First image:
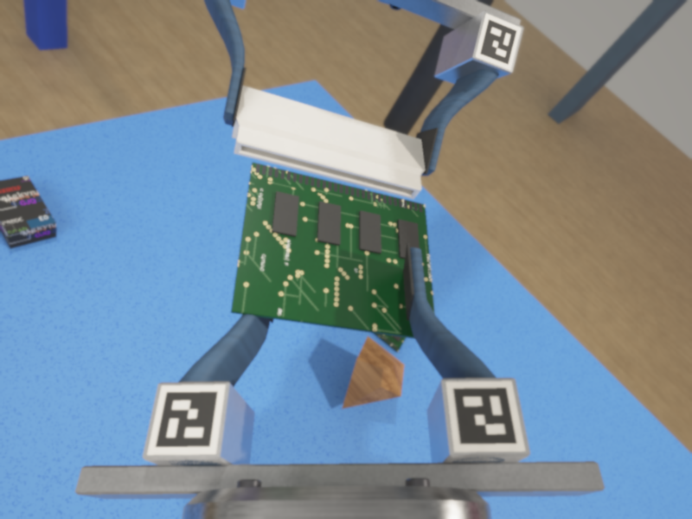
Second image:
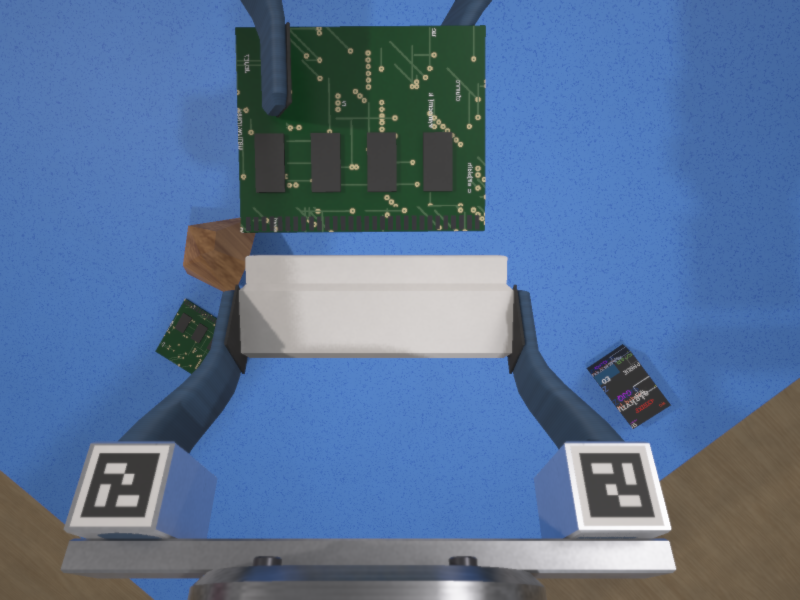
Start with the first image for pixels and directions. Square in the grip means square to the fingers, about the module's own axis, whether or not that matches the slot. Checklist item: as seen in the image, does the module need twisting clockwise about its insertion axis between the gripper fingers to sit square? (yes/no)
No

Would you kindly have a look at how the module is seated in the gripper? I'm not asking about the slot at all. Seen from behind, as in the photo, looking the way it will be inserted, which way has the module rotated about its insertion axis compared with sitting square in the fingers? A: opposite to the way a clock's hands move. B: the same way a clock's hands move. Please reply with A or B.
B

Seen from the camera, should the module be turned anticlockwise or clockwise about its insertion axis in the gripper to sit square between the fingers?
Anticlockwise

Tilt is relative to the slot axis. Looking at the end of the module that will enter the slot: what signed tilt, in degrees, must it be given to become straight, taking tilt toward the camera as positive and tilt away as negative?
-3°

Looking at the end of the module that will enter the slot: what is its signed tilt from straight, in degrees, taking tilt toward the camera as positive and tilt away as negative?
3°

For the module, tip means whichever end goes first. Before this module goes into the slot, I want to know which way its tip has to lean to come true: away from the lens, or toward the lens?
Away from the lens

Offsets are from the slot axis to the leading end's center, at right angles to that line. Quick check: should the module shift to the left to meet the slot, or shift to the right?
It should shift to the left.
